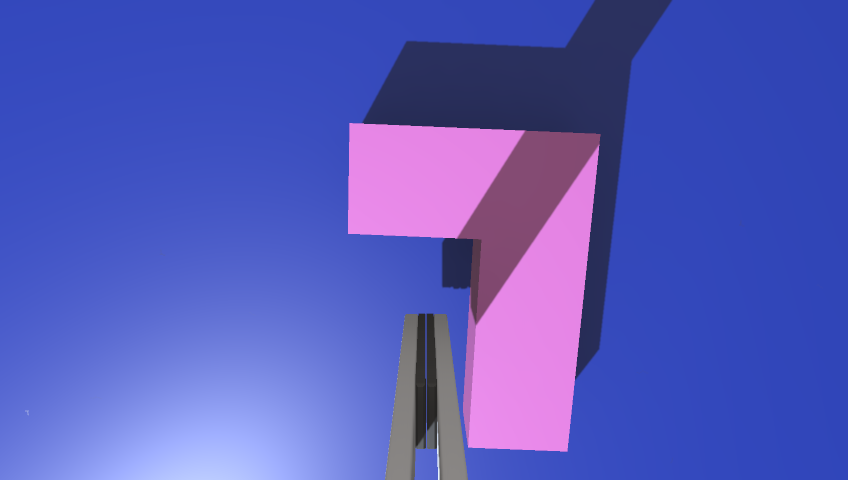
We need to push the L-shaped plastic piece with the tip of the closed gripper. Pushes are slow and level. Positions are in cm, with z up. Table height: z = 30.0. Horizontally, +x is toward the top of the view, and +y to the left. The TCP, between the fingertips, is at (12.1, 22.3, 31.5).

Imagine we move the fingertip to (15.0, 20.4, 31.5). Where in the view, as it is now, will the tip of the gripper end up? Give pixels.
(496, 232)

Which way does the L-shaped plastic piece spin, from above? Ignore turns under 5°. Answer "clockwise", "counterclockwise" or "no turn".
no turn
